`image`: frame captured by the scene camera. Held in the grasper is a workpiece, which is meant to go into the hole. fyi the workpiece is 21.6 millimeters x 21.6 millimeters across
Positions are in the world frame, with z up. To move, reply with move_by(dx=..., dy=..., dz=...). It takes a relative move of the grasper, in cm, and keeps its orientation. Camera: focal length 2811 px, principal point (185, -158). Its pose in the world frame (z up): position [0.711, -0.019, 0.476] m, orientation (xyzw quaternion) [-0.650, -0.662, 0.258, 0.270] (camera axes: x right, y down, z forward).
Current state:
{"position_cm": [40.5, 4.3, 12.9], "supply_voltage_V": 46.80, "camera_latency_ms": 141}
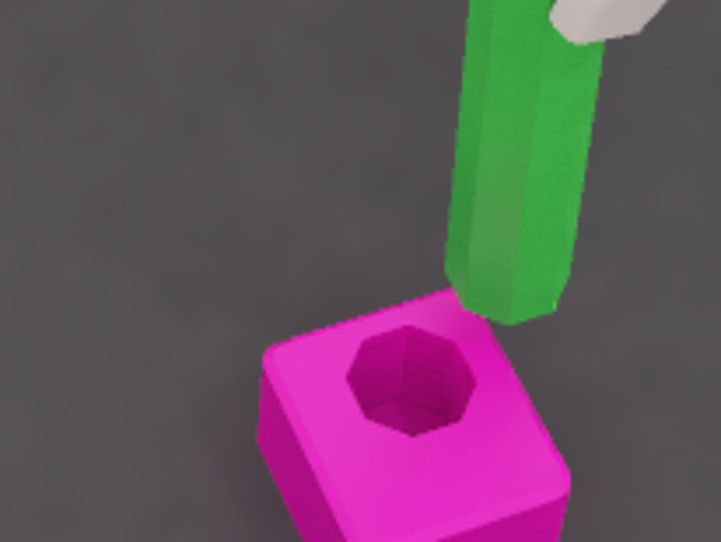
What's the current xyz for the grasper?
[40.5, 4.3, 12.9]
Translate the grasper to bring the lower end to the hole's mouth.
move_by(dx=1.6, dy=-1.8, dz=-1.0)
